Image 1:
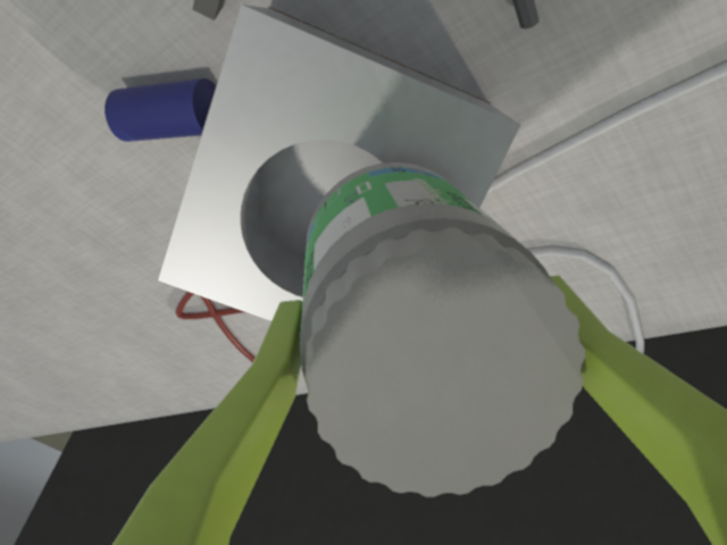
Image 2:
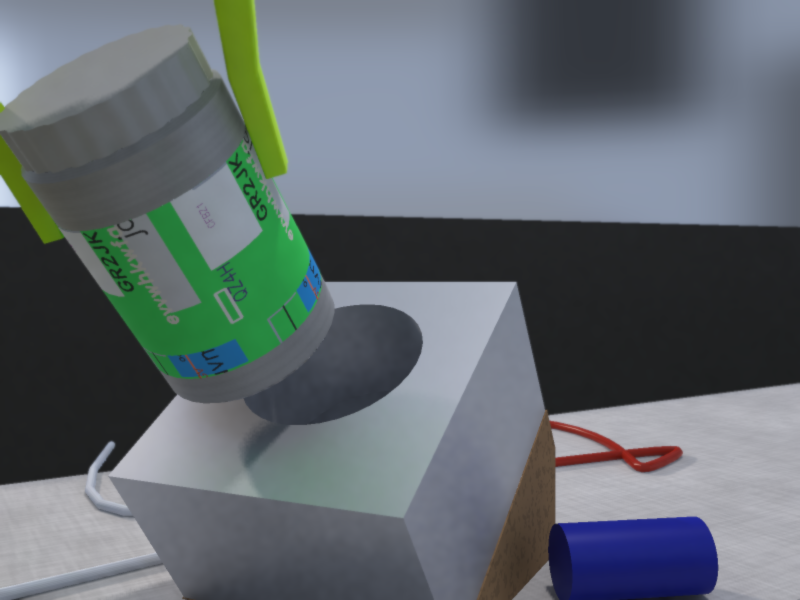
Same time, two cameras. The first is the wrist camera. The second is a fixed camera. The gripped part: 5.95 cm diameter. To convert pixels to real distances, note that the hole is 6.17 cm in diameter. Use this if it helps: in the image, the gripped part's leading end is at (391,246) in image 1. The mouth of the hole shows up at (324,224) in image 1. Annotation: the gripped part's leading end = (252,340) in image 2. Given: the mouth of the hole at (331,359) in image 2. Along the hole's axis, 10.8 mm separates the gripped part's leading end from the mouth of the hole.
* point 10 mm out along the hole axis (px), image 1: (322,233)
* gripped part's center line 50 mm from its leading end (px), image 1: (412,297)
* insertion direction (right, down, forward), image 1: [0.01, -0.38, 0.92]
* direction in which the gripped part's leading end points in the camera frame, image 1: [-0.07, -0.32, 0.95]
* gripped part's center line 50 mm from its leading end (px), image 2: (179,217)
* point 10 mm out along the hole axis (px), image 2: (322,335)
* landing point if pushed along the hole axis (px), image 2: (264,365)
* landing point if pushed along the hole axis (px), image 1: (390,236)
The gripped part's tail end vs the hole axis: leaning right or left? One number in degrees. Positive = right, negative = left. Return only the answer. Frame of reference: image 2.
-6
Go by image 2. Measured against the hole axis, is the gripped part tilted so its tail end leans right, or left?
left
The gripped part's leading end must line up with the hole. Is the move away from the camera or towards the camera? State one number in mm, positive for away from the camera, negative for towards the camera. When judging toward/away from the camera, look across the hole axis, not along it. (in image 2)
-12.3
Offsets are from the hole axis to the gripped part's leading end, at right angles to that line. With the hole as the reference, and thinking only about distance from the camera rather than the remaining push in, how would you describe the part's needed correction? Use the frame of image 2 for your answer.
Closer to the camera
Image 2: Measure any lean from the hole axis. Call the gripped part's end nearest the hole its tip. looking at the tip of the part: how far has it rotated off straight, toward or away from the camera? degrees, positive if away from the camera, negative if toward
+2°
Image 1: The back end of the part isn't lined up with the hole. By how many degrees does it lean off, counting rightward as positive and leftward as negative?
+4°
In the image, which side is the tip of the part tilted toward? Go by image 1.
Left
